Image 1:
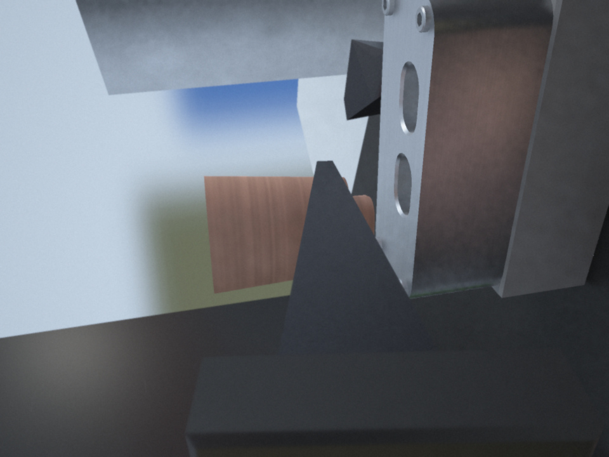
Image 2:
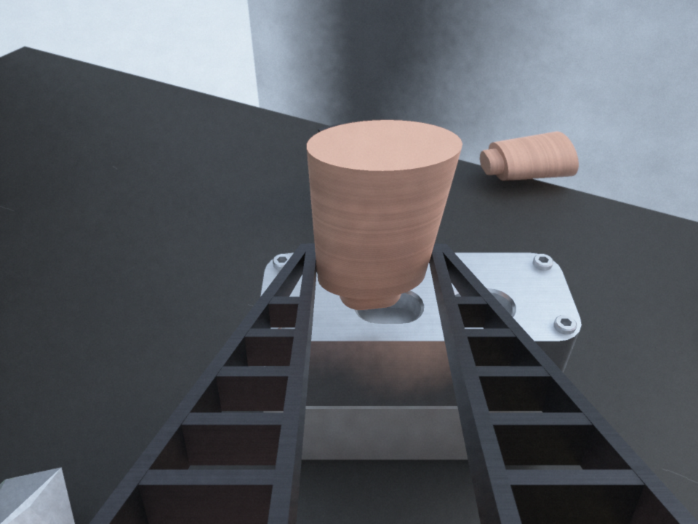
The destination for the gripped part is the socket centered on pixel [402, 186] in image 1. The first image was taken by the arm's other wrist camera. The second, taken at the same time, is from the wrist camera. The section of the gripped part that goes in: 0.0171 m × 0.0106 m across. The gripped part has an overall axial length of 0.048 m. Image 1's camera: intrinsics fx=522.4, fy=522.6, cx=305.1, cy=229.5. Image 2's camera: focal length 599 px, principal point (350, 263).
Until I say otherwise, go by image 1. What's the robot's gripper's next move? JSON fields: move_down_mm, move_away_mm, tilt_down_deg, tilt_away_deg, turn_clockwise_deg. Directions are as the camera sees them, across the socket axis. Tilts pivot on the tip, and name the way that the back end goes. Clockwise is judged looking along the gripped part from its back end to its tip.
{"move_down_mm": -10.0, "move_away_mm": 4.8, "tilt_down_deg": 3, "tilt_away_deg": 1, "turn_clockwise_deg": 11}

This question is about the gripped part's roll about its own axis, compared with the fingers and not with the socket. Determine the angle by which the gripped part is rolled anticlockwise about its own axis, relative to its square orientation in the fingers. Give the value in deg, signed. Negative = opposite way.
11
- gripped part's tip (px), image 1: (369, 222)
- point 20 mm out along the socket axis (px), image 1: (340, 193)
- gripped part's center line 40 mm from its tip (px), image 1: (236, 234)
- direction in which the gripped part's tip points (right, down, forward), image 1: [0.98, -0.08, 0.17]
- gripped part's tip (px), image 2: (369, 295)
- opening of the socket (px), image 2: (388, 305)
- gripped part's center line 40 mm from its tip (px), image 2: (382, 173)
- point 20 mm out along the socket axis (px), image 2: (392, 255)
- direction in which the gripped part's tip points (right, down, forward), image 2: [-0.05, 0.74, 0.67]
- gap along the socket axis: 13.5 mm
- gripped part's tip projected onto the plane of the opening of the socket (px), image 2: (368, 328)
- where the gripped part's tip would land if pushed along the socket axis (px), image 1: (411, 217)
